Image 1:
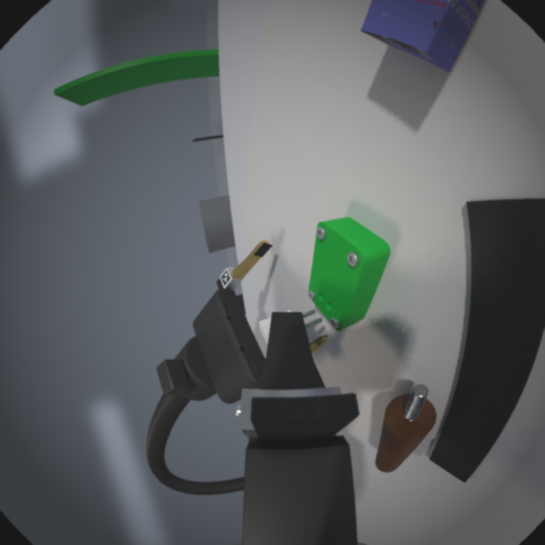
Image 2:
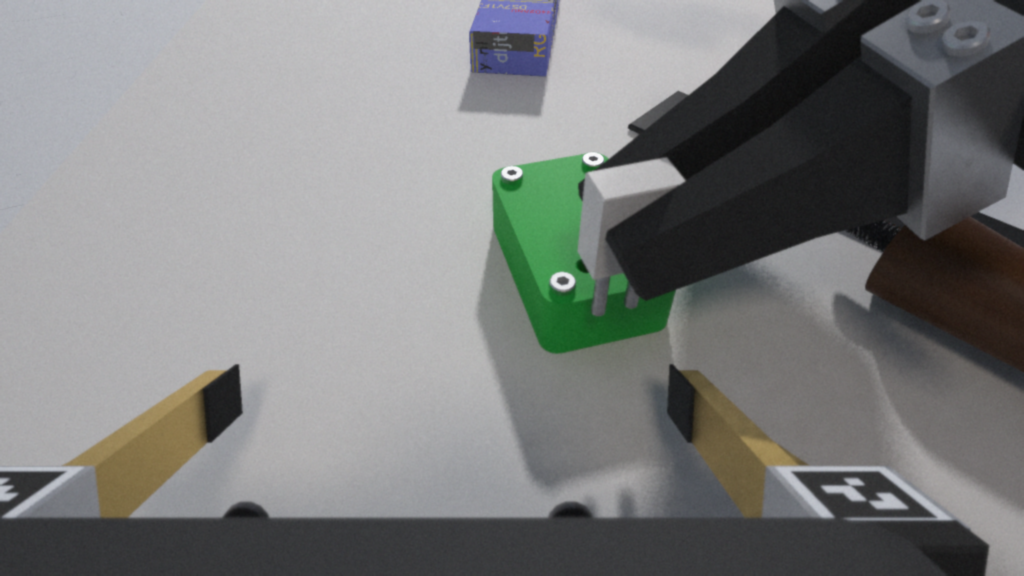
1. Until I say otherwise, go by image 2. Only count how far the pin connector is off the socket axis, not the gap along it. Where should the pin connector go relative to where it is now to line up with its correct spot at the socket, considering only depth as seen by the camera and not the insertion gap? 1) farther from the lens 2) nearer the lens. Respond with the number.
1
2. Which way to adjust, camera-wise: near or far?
Far.
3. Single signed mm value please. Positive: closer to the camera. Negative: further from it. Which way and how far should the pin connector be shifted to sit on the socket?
-15
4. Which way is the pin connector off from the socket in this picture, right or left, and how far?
Right, 5 mm
